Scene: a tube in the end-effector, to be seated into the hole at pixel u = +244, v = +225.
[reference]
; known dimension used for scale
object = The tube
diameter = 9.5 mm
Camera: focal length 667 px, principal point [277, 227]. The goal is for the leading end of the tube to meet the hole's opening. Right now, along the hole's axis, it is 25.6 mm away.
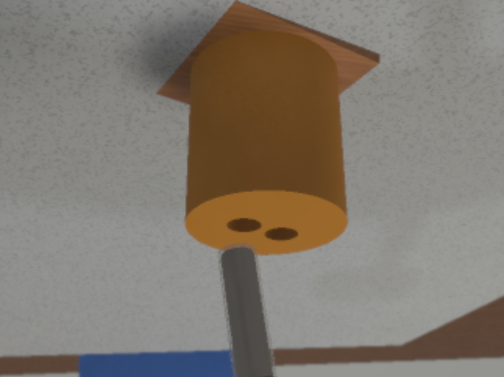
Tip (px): [236, 250]
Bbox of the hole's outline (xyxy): [226, 218, 261, 232]
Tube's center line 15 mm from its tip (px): [245, 310]
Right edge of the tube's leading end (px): [254, 247]
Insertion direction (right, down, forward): [-0.02, -0.92, 0.39]
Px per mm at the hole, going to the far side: 1.3
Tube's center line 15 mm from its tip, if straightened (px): [236, 310]
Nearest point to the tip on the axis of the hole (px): [244, 303]
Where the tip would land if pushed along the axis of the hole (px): [237, 156]
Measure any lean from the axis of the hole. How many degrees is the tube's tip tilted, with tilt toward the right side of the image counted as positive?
-8°
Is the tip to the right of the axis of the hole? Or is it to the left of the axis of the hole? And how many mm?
2.0 mm left
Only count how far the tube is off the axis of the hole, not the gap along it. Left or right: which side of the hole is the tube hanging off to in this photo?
left
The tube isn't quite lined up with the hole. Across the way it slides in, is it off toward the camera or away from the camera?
toward
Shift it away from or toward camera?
Away
